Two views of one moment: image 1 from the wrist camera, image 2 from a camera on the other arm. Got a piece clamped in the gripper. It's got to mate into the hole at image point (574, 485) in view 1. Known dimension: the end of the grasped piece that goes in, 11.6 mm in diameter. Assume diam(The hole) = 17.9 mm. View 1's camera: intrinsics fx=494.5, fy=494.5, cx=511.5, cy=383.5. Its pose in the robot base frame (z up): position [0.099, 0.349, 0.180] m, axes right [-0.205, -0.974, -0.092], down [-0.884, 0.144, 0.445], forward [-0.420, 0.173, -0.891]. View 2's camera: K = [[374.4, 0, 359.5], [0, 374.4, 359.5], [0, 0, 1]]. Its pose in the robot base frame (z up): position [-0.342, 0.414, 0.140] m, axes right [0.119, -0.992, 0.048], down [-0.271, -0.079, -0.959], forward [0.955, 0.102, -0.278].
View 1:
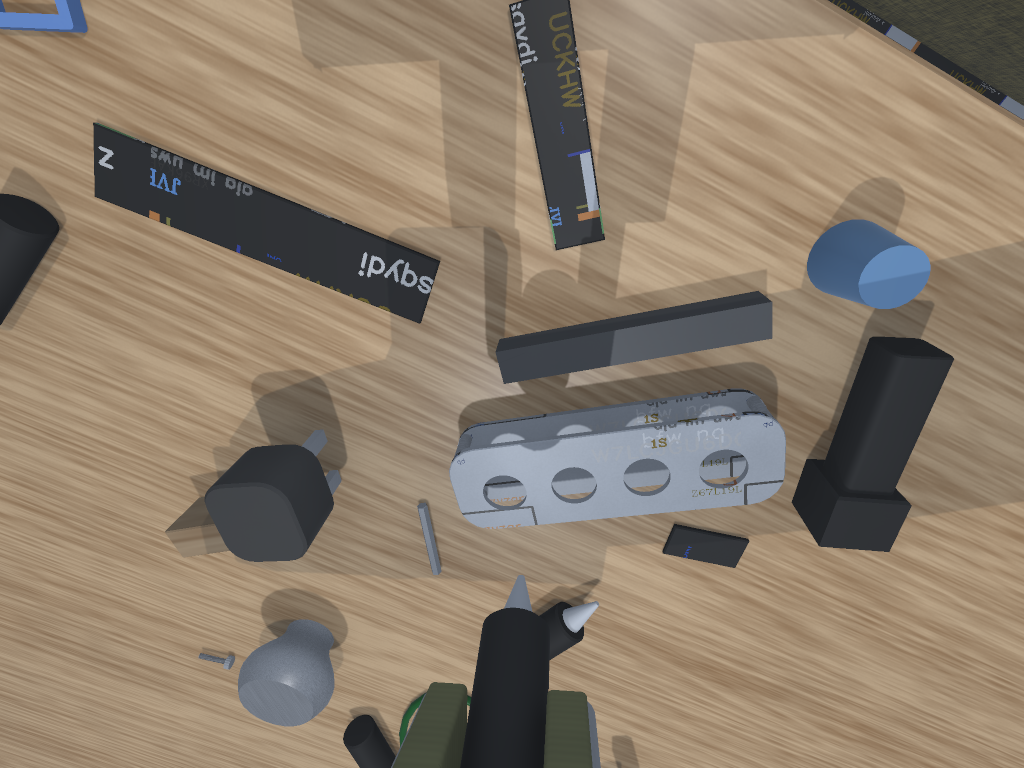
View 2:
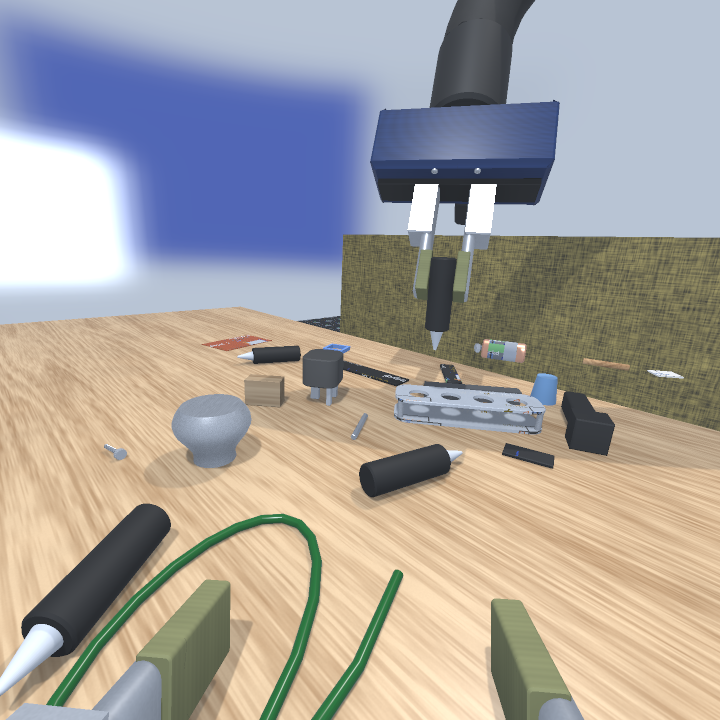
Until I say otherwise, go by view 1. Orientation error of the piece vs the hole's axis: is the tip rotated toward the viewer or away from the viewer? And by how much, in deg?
toward, 3 deg
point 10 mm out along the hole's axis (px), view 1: (574, 502)
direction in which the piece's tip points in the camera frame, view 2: [-0.03, 0.95, 0.32]
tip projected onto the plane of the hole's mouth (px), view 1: (529, 495)
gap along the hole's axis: 41.8 mm
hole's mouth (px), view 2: (450, 396)
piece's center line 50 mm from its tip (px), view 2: (440, 291)
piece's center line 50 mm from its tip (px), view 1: (505, 748)
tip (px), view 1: (521, 577)
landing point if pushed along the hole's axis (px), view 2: (429, 395)
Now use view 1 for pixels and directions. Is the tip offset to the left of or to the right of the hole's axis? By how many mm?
left, 17.8 mm
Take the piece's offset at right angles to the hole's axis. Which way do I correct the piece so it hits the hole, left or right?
right
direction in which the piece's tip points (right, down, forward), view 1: [0.09, -0.49, 0.87]
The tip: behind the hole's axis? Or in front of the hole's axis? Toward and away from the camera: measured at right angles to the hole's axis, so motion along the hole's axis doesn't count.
behind
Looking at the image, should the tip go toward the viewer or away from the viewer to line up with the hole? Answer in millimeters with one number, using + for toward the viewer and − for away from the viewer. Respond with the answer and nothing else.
5.9
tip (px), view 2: (434, 349)
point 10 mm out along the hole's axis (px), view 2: (452, 385)
